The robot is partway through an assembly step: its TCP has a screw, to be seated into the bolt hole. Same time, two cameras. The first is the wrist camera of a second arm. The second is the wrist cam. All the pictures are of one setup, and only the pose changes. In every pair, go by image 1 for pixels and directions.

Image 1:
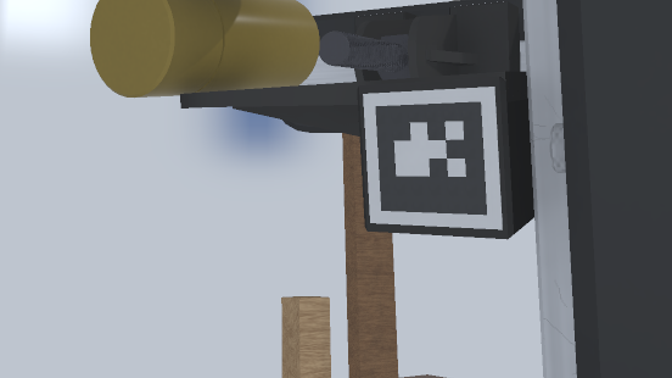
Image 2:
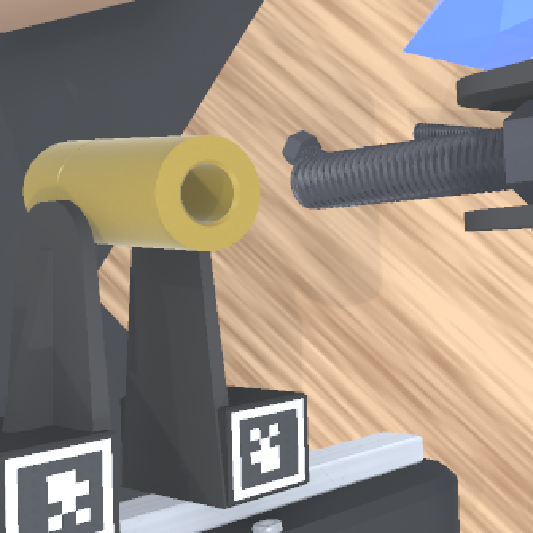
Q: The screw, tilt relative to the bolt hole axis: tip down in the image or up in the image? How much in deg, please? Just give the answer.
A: up, 2.9°
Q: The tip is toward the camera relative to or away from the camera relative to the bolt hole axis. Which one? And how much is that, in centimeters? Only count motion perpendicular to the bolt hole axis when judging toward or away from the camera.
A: away, 0.17 cm
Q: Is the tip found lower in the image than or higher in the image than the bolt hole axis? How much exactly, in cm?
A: lower, 0.03 cm
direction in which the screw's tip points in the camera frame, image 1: [-0.51, 0.00, -0.86]

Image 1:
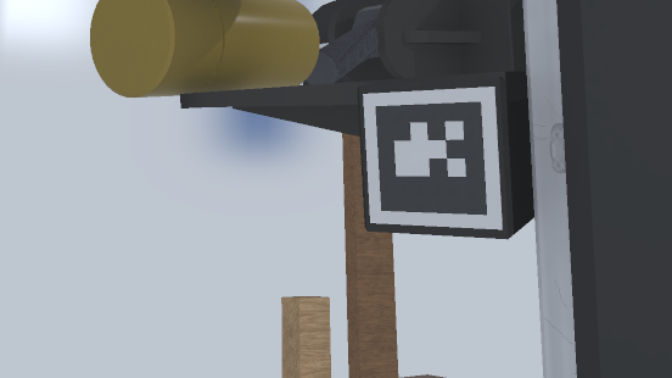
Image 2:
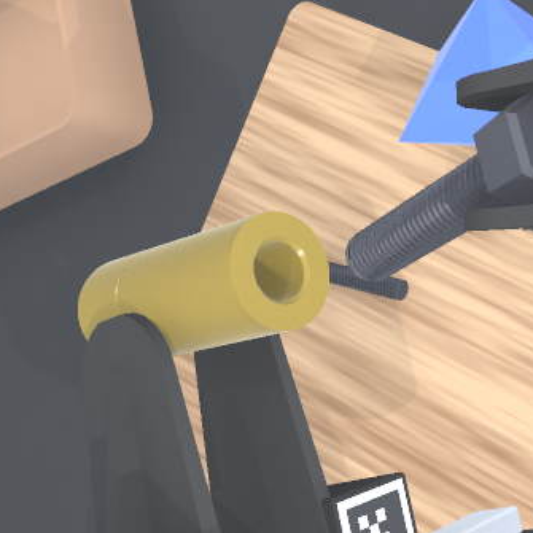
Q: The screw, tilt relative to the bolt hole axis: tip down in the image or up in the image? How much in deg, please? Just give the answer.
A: down, 14.0°
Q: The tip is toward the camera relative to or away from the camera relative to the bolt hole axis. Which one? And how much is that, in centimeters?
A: toward, 0.13 cm
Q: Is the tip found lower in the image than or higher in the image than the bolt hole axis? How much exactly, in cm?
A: lower, 0.53 cm
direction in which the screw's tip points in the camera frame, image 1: [-0.44, 0.29, -0.85]
